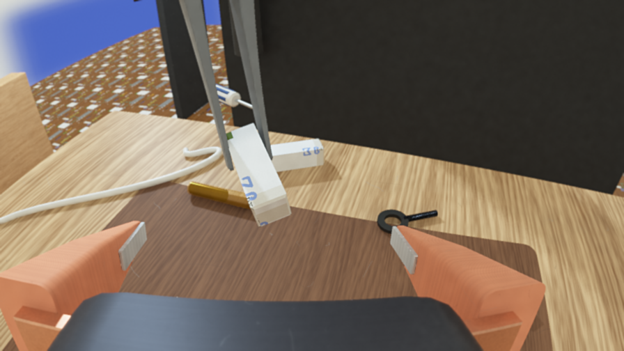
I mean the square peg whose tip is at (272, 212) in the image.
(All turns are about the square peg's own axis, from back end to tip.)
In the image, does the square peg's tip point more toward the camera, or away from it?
Toward
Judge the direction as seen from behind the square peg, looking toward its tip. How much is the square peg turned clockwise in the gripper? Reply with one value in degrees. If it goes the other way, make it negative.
10
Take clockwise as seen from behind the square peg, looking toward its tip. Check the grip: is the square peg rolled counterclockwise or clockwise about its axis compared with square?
Clockwise
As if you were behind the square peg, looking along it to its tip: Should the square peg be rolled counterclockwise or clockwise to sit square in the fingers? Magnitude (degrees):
Counterclockwise, 10°
